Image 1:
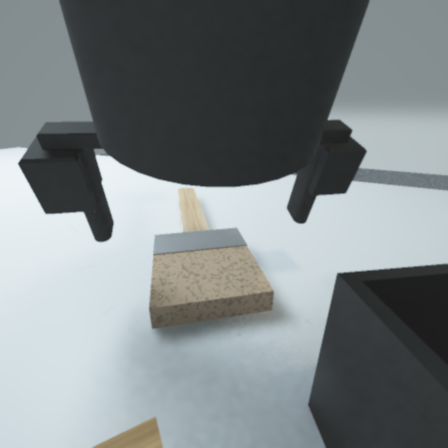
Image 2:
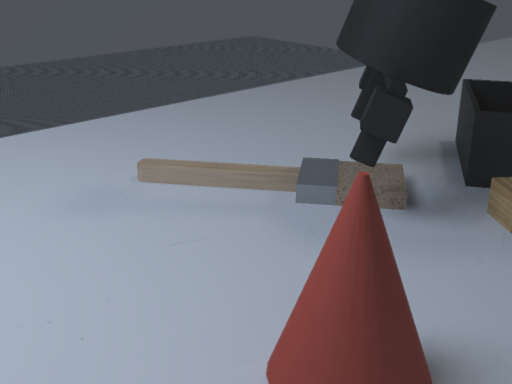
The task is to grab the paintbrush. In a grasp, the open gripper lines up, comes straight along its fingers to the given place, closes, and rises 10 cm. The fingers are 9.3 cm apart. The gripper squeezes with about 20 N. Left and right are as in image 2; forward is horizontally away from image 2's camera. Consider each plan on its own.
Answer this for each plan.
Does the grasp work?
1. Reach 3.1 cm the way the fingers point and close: Yes.
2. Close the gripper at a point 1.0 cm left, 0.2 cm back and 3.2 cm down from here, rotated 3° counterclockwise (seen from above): Yes.
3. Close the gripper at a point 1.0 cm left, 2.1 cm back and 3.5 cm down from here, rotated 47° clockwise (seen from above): No.
